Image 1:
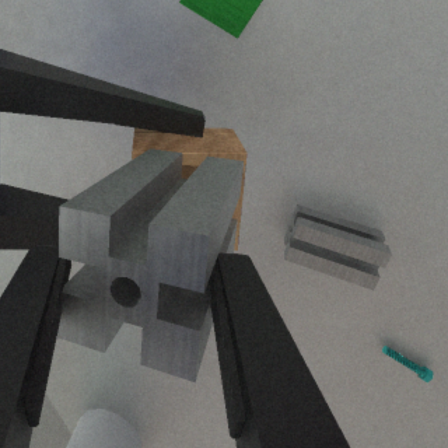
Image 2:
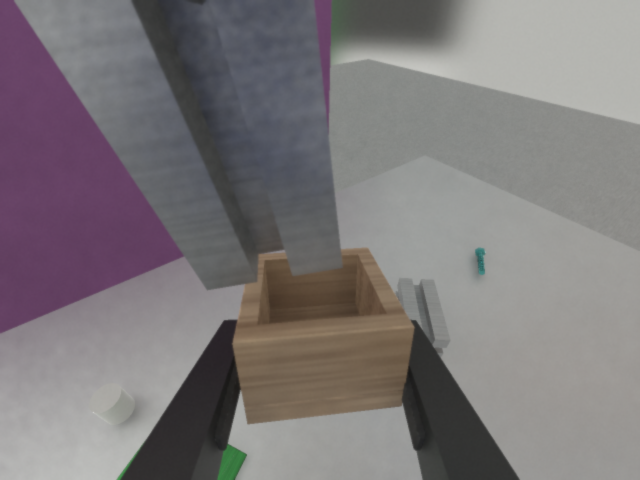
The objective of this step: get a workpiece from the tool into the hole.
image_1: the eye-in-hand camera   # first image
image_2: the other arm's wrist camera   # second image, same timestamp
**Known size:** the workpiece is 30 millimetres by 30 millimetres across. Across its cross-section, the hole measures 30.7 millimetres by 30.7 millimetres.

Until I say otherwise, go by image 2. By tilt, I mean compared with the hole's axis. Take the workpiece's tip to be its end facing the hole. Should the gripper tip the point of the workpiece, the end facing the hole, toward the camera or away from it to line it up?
Toward the camera
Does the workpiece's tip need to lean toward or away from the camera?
It needs to lean toward the camera.
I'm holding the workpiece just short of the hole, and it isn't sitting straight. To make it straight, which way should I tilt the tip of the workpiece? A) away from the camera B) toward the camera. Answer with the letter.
B
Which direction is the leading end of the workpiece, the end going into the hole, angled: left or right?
right
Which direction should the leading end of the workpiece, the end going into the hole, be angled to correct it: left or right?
left
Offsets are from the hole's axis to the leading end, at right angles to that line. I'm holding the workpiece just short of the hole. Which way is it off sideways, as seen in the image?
Left.
